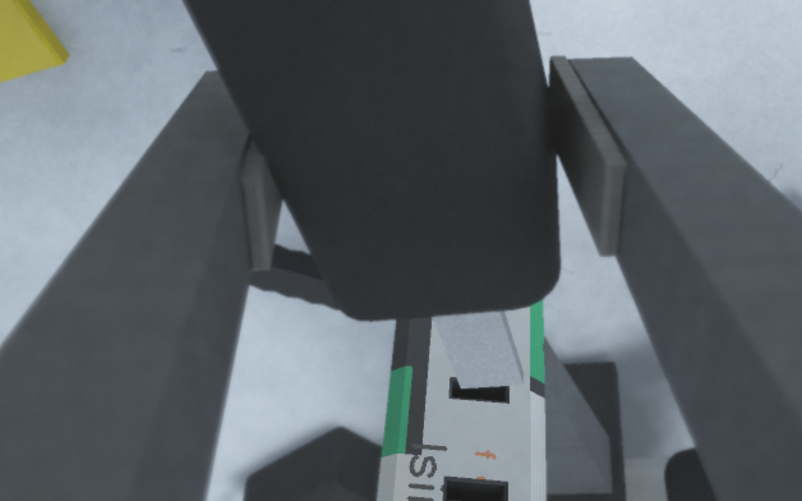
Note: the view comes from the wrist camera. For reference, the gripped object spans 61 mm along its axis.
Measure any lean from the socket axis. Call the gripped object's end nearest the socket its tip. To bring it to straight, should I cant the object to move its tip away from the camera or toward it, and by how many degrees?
Tip away from the camera, 7.1°
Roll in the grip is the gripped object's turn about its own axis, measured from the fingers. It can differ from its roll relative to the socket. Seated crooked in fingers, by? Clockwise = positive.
+8.3°
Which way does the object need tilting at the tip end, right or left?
Left
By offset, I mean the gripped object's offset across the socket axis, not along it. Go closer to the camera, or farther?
Closer.
